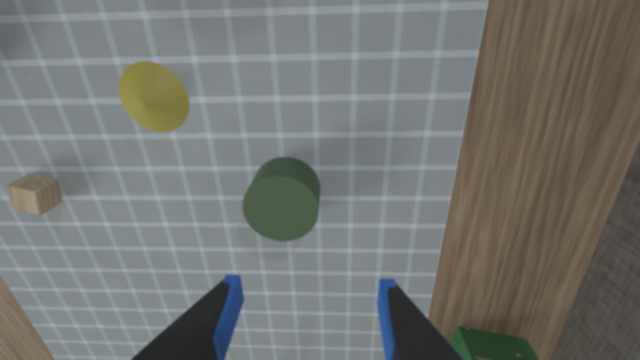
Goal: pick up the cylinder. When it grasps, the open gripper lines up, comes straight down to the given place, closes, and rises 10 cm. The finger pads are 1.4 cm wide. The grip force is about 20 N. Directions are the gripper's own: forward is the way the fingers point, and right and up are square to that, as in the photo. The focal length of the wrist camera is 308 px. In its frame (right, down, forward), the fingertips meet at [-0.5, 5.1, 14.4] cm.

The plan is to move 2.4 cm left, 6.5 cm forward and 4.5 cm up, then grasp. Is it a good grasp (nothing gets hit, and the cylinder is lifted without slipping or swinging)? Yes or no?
No

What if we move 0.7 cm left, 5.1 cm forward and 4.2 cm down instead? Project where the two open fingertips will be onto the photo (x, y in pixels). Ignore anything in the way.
[260, 276] and [353, 278]

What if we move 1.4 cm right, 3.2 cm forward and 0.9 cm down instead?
[283, 256] and [394, 258]

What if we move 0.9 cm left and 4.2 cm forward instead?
[247, 232] and [353, 234]

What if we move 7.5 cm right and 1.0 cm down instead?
[401, 306] and [538, 311]

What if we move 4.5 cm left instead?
[149, 284] and [280, 288]

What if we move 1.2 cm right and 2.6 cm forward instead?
[276, 251] and [393, 254]

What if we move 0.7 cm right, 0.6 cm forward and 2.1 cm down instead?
[263, 309] and [387, 312]

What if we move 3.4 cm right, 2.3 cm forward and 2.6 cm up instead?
[318, 215] and [447, 218]
